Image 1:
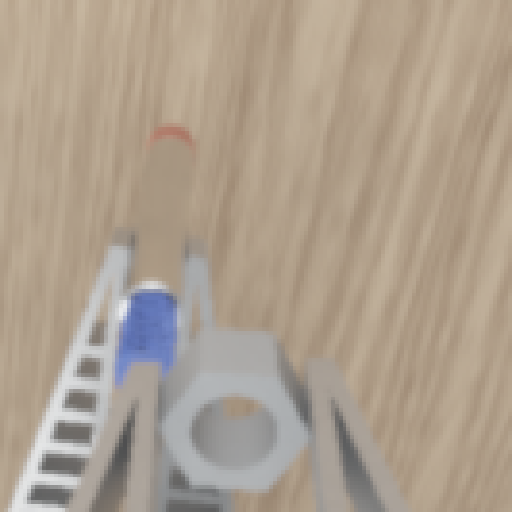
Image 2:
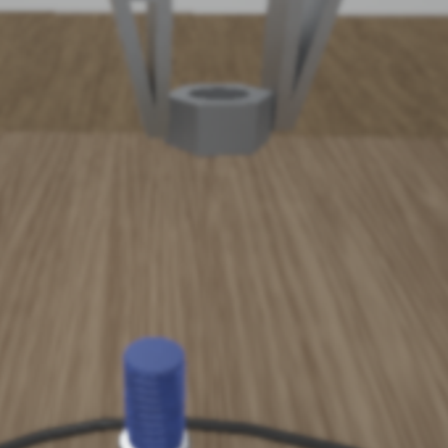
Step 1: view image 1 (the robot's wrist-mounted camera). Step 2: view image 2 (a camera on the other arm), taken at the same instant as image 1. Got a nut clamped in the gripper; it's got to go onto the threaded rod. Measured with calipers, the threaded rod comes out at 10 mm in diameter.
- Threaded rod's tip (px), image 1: (143,378)
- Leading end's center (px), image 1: (233,383)
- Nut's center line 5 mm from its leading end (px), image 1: (234,411)
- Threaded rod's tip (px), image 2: (154,353)
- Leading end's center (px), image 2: (217,142)
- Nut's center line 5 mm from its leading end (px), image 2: (218,114)
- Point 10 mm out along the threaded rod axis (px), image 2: (153,297)
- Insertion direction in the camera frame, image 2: [0.02, 0.92, 0.38]
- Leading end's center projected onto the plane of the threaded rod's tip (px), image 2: (212,280)
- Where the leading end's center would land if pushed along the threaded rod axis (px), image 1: (230,263)
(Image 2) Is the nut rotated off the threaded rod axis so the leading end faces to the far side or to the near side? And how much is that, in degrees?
0 degrees
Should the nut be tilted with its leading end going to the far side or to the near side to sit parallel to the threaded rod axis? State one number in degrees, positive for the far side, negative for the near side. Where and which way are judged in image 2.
0
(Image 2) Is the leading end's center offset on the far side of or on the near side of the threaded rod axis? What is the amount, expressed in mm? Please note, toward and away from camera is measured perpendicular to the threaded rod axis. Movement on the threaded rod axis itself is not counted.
Far side, 24 mm
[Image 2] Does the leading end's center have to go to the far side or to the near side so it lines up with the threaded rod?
Near side
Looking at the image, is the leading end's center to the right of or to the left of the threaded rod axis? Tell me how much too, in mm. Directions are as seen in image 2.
Right, 10 mm
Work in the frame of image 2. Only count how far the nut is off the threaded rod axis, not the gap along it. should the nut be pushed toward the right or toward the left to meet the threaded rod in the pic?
toward the left
